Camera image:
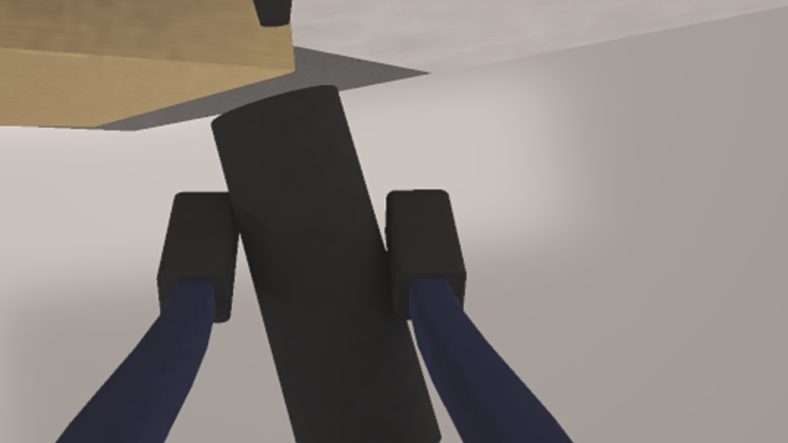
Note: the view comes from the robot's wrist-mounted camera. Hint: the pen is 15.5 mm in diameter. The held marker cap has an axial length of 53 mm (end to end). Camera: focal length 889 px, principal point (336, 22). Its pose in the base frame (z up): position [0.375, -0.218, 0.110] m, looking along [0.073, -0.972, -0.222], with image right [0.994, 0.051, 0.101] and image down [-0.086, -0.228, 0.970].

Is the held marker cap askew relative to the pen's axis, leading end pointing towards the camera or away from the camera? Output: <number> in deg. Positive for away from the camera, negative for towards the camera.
-1

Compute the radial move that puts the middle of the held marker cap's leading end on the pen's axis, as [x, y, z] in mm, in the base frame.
[1.3, 1.9, 0.0]

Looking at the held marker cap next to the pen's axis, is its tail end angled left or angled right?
right

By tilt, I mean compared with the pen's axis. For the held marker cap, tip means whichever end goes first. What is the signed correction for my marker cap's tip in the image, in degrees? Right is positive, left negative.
11°

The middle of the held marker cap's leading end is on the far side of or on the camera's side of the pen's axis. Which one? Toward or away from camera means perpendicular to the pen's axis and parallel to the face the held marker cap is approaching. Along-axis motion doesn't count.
far side

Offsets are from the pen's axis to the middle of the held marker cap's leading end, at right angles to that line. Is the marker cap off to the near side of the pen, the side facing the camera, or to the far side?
far

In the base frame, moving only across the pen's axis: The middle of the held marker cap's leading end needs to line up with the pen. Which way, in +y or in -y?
+y

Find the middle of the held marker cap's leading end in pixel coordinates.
(273, 104)

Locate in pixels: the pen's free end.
(275, 23)

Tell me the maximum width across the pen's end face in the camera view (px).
30 px

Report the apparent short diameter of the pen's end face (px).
7 px

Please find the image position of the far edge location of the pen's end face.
(275, 27)

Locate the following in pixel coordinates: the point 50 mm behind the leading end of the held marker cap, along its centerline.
(368, 437)

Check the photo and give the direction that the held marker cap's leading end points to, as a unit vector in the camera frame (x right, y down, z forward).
[-0.29, -0.94, 0.20]

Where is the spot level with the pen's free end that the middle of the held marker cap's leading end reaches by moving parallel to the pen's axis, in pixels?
(267, 27)
